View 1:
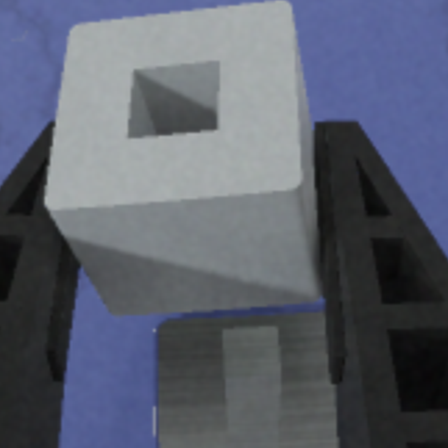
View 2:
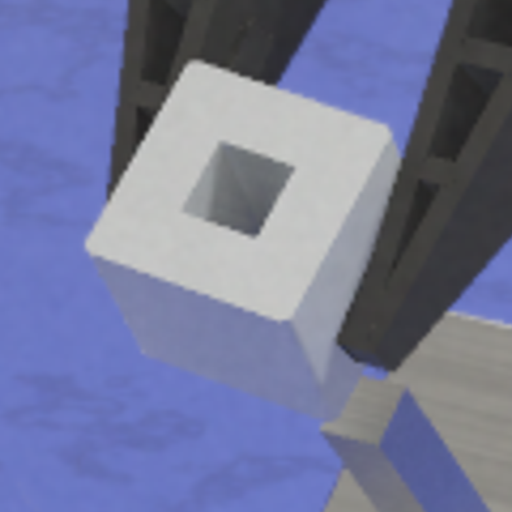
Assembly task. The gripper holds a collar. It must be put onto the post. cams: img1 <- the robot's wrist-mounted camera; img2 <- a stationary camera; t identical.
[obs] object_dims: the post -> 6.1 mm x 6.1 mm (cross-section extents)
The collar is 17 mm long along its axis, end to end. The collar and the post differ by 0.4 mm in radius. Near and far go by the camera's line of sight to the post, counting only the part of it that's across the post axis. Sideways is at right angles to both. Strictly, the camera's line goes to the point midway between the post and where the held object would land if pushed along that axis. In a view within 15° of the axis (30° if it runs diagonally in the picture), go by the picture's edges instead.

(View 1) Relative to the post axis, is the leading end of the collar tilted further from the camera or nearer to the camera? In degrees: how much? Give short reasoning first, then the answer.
Leading end at [214, 220]
10 mm back along its center line: [193, 155]
If it were straight, that would be at [210, 152]
The difference has a component of 1.6 px nearer to the camera
At about 9.69 px/mm, that's 1.6 / 9.69 = 0.2 mm
Its tail end leans asin(0.2 / 10) = 1° that way, so its leading end points further from the camera
Answer: Further, 1°
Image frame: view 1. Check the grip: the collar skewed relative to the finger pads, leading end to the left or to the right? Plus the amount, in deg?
Right, 9°
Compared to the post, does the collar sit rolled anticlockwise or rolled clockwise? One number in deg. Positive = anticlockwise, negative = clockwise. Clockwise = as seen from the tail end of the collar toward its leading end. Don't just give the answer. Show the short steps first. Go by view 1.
Across its leading end, its midline runs from [114, 228] to [318, 210]
Matched to the post, that would run from [114, 232] to [317, 206]
So it's rolled about 3° clockwise
Answer: -3
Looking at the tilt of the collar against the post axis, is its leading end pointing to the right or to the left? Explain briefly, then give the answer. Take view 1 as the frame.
Leading end at [214, 220]
10 mm back along its center line: [193, 155]
If it were straight, that would be at [210, 152]
The difference has a component of 17.4 px to the left
At about 12.32 px/mm, that's 17.4 / 12.32 = 1.4 mm
Its tail end leans asin(1.4 / 10) = 8° that way, so its leading end points to the right
Answer: Right
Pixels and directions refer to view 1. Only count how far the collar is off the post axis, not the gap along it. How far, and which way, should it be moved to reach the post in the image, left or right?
3.0 mm right
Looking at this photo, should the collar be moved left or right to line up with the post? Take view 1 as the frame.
It should be moved right.
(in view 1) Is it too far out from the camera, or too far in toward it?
Too far out from the camera, 1.9 mm.
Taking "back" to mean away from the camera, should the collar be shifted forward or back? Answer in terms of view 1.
forward
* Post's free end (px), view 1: [251, 351]
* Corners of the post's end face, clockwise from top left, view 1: [222, 328], [277, 325], [281, 375], [224, 378]
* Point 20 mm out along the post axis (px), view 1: [250, 258]
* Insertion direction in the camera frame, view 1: [0.02, 0.69, 0.72]
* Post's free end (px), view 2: [362, 408]
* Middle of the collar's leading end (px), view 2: [287, 296]
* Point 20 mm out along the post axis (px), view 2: [282, 292]
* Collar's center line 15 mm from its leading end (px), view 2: [245, 204]
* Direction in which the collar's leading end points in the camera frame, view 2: [0.15, 0.40, 0.90]
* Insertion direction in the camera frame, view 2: [0.28, 0.43, 0.86]
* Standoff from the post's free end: 23.8 mm
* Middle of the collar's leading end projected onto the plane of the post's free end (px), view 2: [383, 434]
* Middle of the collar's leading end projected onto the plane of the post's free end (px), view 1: [223, 337]
